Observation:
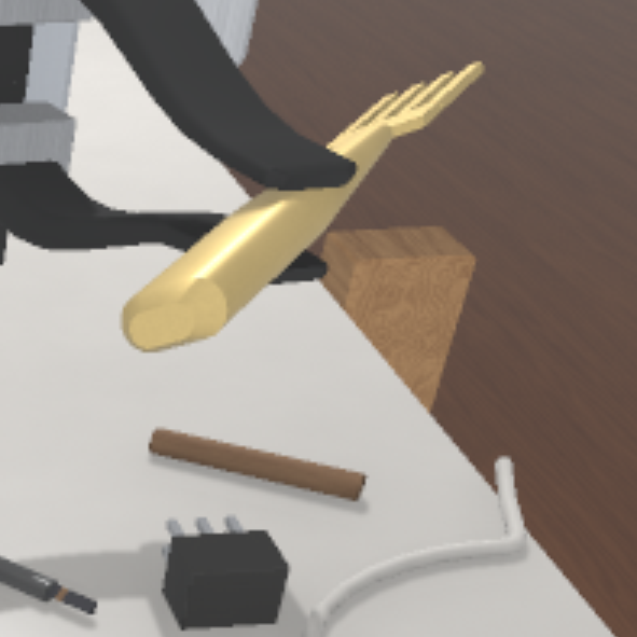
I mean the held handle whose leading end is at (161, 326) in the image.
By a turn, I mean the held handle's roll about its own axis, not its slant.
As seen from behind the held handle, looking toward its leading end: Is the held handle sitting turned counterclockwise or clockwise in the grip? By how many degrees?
clockwise, 29 degrees
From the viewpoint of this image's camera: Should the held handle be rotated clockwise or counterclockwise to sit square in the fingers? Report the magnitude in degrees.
clockwise, 29 degrees
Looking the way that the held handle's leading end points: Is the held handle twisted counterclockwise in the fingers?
no
